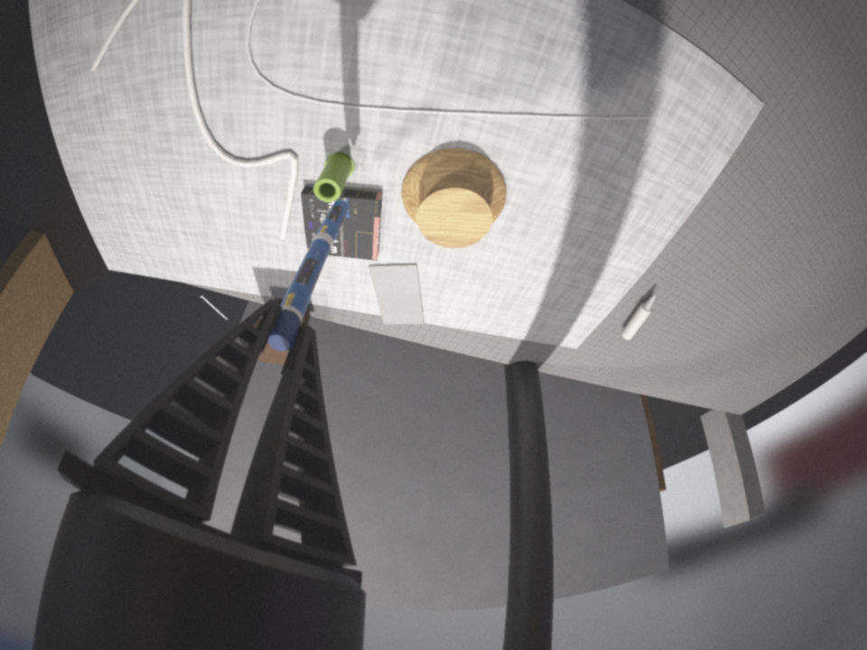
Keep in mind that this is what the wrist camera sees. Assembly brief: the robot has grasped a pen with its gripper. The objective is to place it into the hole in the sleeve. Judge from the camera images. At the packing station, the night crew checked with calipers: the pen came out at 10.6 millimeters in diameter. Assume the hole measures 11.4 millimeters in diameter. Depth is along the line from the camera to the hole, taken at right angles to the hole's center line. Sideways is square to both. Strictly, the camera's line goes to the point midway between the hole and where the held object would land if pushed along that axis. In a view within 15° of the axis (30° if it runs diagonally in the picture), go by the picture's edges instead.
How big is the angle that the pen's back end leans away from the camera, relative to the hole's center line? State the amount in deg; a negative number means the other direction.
-9

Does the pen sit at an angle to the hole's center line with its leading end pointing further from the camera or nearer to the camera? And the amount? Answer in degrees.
9° further

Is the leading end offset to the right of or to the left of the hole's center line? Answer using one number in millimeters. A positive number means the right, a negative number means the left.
13.4

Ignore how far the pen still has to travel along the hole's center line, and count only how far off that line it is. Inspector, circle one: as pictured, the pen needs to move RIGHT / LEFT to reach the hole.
Left
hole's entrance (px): [326, 190]
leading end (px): [345, 197]
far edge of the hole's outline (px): [324, 197]
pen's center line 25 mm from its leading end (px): [337, 214]
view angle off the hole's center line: 36°
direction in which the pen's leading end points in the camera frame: [0.00, -0.68, 0.73]
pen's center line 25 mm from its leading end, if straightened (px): [336, 220]
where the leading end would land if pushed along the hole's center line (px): [345, 197]
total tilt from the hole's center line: 10°
